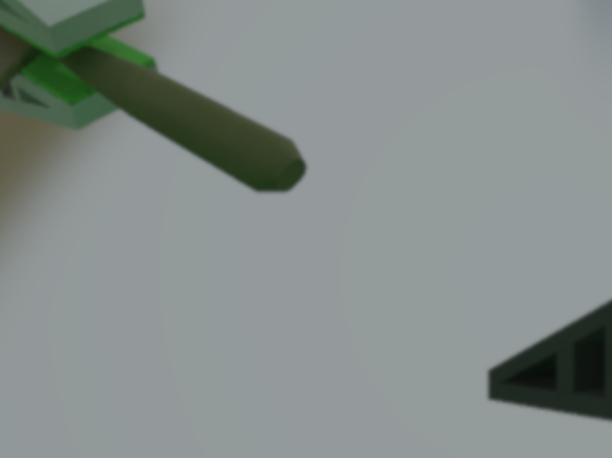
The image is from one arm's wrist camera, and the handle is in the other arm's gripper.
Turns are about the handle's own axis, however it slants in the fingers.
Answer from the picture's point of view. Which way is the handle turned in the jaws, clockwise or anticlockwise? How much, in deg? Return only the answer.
Anticlockwise, 18°
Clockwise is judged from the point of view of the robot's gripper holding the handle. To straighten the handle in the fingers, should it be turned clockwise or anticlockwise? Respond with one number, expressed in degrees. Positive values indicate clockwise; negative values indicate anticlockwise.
-18
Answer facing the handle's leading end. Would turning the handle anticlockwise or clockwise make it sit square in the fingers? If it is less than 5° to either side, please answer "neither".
Clockwise
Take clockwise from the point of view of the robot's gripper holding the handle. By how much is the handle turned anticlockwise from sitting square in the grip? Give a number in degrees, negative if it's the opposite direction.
-18
